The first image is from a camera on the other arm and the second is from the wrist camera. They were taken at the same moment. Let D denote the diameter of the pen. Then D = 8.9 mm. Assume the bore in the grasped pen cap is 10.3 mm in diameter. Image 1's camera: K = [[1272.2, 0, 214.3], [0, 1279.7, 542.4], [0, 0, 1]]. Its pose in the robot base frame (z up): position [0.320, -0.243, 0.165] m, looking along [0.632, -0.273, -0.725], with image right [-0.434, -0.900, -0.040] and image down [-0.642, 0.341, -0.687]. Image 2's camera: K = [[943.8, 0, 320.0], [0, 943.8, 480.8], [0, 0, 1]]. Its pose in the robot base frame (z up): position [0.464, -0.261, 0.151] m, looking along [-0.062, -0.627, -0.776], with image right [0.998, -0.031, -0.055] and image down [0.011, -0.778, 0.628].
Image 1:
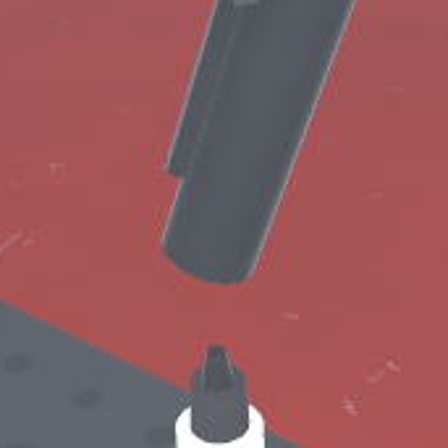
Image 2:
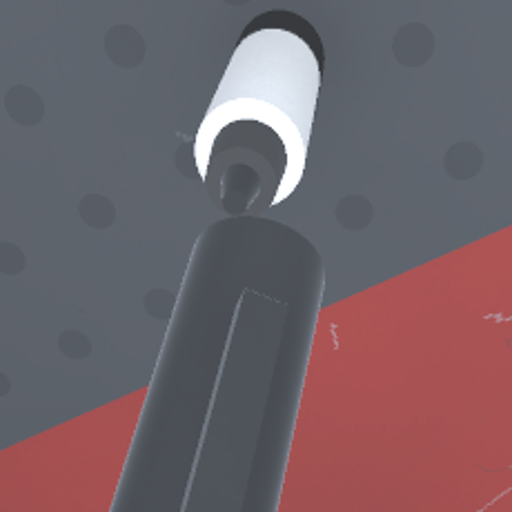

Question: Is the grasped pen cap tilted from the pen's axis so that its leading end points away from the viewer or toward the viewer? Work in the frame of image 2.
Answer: Toward

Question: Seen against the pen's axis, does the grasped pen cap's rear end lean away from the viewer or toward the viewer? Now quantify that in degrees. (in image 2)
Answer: 19.5° away

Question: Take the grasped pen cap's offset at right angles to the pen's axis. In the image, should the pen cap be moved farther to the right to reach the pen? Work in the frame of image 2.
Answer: No

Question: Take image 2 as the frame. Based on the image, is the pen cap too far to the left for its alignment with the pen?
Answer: No
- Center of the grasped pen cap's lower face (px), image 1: (207,256)
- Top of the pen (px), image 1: (216,351)
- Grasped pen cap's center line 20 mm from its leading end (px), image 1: (254,120)
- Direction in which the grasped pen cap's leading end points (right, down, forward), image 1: [-0.29, 0.68, 0.67]
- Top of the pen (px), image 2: (234,202)
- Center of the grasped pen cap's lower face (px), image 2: (259,266)
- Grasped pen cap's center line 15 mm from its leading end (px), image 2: (227,389)
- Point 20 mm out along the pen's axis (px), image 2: (206,292)
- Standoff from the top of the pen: 12.7 mm
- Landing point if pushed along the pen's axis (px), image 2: (272,212)
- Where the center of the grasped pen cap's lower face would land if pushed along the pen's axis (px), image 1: (211,333)

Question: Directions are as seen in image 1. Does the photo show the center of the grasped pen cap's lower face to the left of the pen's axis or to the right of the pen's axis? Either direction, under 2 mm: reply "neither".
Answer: neither

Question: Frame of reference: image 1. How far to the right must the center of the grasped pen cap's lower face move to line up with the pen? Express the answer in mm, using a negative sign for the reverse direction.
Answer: 0.6

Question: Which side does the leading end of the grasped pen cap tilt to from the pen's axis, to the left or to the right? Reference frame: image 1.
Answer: Left

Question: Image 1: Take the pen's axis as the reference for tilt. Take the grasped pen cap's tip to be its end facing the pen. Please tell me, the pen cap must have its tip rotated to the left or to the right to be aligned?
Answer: To the right.
